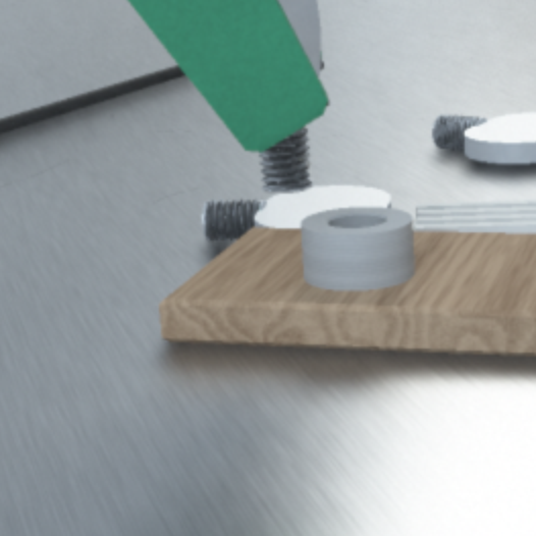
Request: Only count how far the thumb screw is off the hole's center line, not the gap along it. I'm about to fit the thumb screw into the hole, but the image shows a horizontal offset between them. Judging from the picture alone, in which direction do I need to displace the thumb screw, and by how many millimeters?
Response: Right, 10.3 mm.
